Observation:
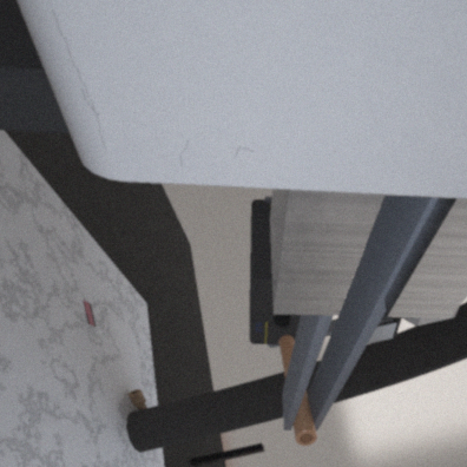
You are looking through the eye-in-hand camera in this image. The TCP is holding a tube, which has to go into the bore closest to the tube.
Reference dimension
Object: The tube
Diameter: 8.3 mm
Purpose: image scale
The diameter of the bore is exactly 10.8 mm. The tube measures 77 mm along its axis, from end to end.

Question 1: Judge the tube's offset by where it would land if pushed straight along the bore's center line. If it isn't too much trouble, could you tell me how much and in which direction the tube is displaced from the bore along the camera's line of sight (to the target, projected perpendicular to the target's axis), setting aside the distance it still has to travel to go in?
2.0 mm toward the camera
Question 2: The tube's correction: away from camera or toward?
Away from the camera.
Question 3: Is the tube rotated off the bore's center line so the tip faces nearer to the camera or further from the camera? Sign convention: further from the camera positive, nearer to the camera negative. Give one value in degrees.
0
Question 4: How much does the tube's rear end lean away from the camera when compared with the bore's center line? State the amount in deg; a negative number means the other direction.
0
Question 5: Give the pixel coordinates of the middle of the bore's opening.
(282, 320)
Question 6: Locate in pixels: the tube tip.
(286, 342)
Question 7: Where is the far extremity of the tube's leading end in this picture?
(287, 348)
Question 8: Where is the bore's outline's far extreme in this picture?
(283, 328)
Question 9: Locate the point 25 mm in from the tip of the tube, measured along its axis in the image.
(291, 365)
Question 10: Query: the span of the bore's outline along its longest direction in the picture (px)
17
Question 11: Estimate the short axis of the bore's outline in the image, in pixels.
16
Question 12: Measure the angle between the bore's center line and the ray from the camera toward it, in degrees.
26
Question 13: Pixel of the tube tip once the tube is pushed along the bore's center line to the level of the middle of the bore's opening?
(281, 317)
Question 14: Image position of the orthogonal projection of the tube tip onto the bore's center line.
(287, 345)
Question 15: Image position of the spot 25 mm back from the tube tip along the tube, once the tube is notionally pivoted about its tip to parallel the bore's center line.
(291, 366)
